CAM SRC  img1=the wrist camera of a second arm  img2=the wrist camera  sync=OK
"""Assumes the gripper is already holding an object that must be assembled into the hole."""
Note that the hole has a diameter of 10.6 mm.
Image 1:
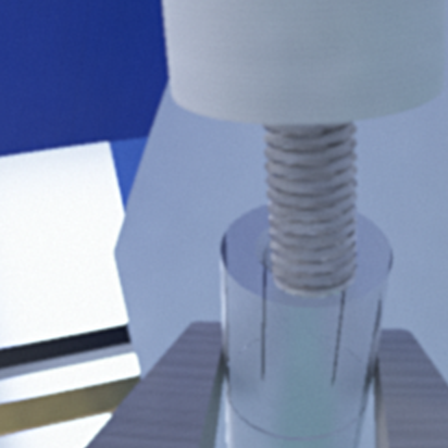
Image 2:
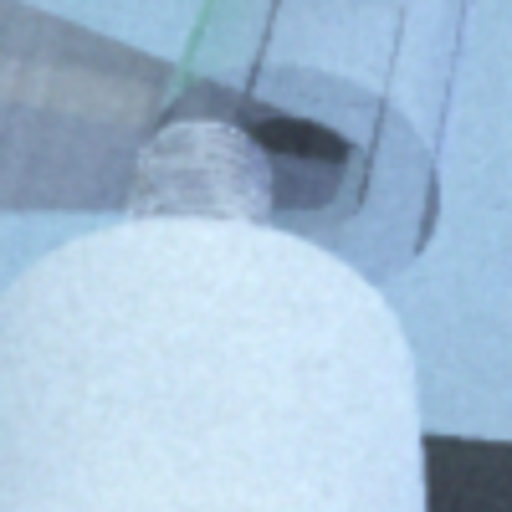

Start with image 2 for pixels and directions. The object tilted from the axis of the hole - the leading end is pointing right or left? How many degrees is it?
Left, 10 degrees
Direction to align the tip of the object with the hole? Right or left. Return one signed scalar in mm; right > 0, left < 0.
6
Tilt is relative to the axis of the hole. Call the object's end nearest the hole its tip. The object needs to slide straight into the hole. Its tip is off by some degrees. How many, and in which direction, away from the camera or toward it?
5 degrees, away from the camera.
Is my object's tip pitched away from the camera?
Yes.
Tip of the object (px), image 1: (314, 276)
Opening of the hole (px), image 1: (306, 248)
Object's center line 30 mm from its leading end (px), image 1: (305, 15)
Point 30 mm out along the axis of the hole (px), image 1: (322, 15)
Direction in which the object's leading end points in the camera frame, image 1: [0.04, 0.89, 0.46]
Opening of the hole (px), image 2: (291, 186)
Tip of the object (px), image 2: (201, 174)
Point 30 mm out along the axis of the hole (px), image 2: (207, 492)
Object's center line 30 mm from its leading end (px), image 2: (189, 472)
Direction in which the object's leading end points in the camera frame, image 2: [0.03, -0.70, 0.71]
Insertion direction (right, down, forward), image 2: [0.21, -0.72, 0.67]
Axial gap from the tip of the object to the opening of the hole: 1 mm
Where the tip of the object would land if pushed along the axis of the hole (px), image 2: (204, 166)
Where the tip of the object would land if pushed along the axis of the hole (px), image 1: (314, 282)
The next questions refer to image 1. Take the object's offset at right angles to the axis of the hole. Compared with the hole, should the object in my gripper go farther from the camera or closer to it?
It should go farther from the camera.
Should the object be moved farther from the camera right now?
Yes
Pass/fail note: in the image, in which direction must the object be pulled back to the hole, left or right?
Left
